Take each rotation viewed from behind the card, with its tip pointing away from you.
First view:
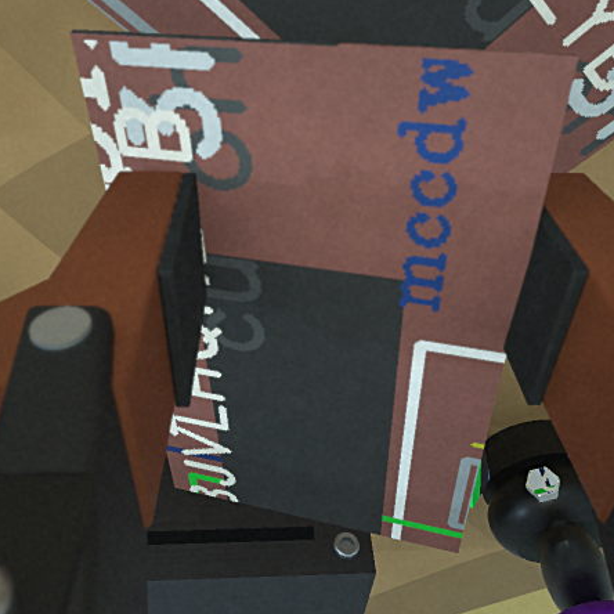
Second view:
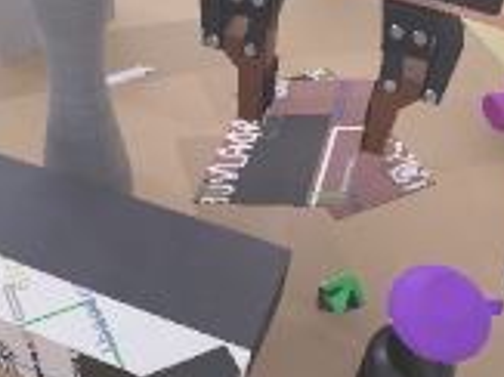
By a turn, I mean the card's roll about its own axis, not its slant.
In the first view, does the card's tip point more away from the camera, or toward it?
away
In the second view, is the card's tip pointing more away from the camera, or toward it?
toward
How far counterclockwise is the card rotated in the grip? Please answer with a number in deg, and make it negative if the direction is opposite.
-16
